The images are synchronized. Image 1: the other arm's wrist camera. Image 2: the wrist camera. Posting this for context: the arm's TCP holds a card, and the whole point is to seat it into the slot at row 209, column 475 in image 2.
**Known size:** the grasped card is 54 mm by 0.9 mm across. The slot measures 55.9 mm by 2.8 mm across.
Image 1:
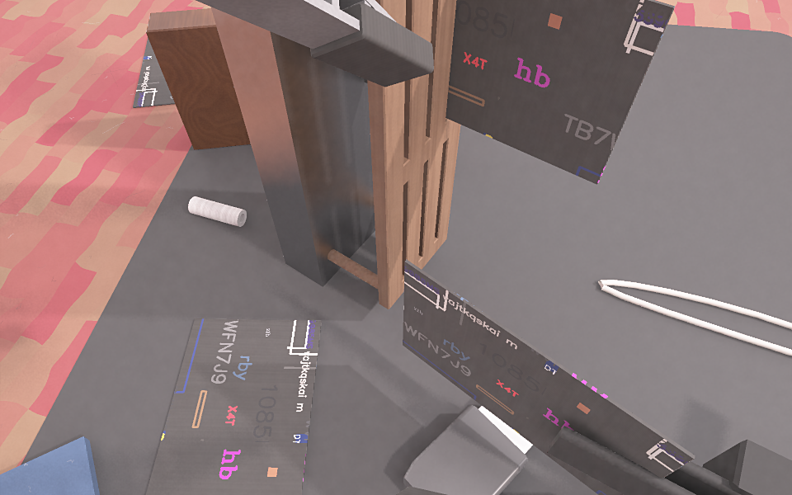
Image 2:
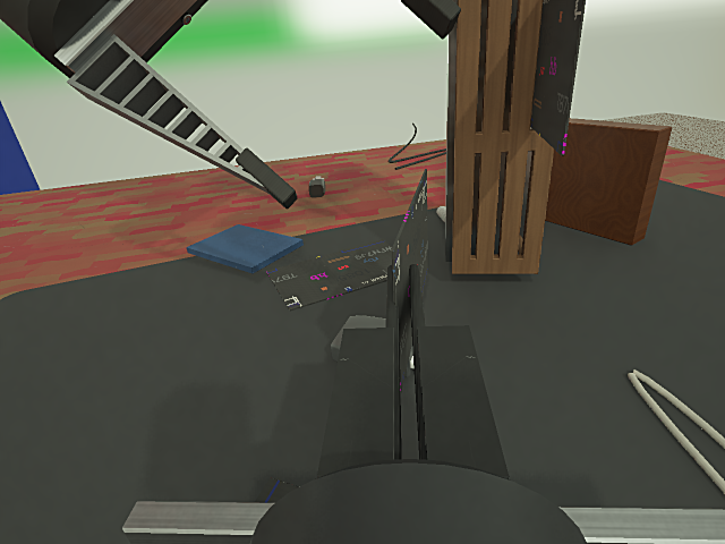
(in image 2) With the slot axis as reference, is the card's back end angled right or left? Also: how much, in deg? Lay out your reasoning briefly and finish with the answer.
Tip at x=426, y=224
50 mm back along its center line: x=412, y=273
If it were straight, that would be at x=424, y=273
The difference has a component of 11.6 px left
At about 2.62 px/mm, that's 11.6 / 2.62 = 4.4 mm
Its back end leans asin(4.4 / 50) = 5° that way, so its tip points right
=> Left, 5 deg
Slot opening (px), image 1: x=405, y=236
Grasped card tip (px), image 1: x=404, y=307
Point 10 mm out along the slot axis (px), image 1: x=428, y=249
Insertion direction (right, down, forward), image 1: [-0.82, -0.46, 0.35]
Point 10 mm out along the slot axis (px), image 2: x=477, y=216
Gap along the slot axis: 16.1 mm
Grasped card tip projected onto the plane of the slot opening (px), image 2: x=427, y=212
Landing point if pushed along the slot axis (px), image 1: x=365, y=283
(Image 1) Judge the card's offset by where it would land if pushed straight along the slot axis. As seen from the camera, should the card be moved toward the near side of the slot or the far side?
far
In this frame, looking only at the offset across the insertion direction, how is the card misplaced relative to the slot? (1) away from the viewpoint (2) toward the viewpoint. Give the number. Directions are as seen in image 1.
2
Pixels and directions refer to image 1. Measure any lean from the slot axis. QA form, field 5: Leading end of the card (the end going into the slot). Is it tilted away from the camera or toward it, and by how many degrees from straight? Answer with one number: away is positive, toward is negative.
2°
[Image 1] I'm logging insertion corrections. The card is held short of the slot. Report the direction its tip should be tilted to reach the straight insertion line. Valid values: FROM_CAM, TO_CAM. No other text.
TO_CAM
